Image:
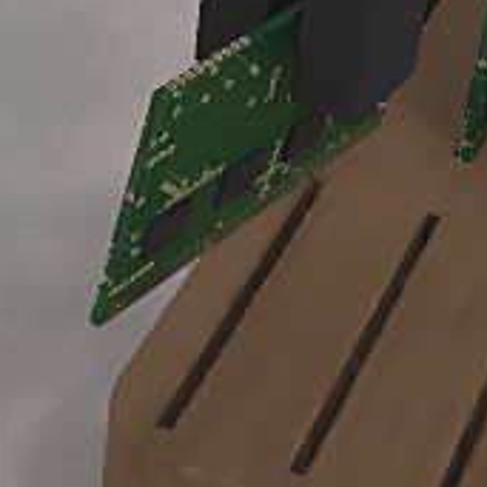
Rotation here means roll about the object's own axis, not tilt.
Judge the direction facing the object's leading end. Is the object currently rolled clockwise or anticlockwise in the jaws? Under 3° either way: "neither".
anticlockwise
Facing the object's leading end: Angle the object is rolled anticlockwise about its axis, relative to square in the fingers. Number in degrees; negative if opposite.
+7
